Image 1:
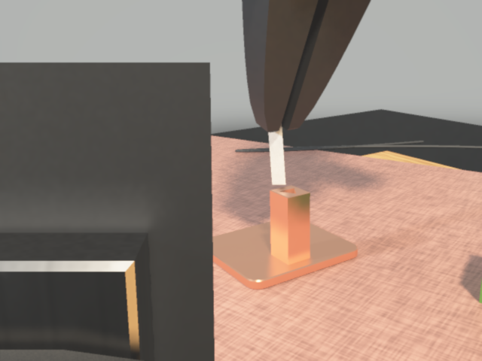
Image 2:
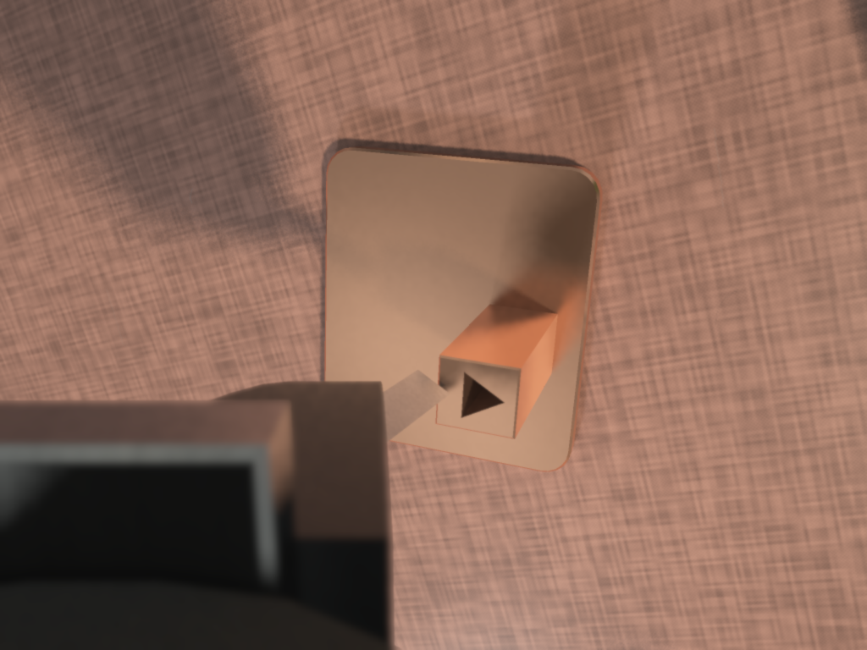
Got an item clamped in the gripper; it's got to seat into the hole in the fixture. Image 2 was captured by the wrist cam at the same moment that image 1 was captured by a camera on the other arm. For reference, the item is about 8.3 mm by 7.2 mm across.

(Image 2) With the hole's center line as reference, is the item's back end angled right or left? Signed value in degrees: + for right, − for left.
-7
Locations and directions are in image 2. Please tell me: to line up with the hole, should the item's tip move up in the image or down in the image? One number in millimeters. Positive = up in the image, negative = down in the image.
-1.0
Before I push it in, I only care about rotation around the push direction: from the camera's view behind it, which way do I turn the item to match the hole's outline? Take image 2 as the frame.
Clockwise
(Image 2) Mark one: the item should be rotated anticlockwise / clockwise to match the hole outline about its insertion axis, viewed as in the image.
clockwise
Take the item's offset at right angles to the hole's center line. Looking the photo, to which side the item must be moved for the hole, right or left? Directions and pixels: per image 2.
Right
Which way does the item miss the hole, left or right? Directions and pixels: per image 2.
left
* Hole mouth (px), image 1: (289, 191)
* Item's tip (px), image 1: (280, 183)
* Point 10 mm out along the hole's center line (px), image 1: (289, 173)
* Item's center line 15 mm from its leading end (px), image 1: (278, 158)
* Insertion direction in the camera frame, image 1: [0.04, 0.96, 0.29]
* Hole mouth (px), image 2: (476, 397)
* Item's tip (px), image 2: (428, 390)
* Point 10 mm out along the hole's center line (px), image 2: (462, 416)
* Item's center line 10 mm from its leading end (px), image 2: (405, 406)
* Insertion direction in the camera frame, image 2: [0.32, -0.28, 0.90]
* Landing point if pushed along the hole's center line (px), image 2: (431, 387)
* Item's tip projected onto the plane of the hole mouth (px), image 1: (280, 186)
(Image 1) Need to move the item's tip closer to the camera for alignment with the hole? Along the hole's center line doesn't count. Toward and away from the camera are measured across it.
Yes
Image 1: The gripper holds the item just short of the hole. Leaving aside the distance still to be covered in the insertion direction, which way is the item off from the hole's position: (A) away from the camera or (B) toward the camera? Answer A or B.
A
